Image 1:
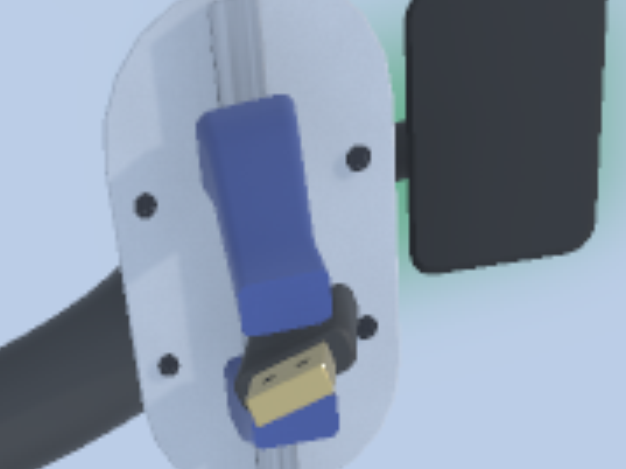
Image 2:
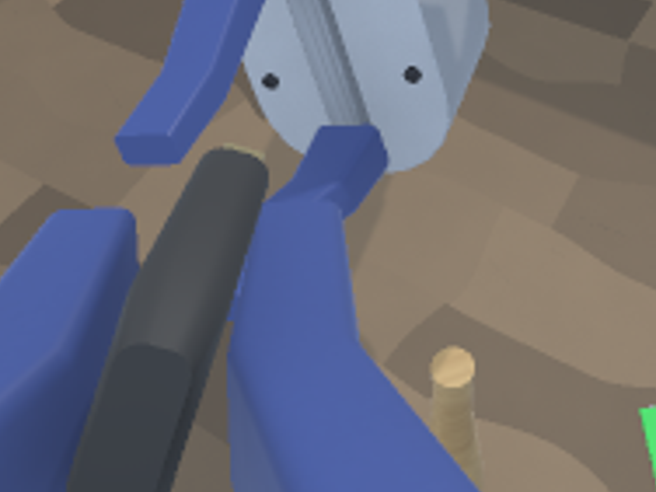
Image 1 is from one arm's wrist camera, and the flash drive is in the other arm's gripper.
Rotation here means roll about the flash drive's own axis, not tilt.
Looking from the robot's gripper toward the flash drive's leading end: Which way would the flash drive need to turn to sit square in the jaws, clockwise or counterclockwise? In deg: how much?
counterclockwise, 18°
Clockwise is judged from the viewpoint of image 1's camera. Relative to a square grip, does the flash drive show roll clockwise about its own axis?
no
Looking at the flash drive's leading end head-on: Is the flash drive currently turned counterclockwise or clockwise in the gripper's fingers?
counterclockwise
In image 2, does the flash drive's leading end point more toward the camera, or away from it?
away
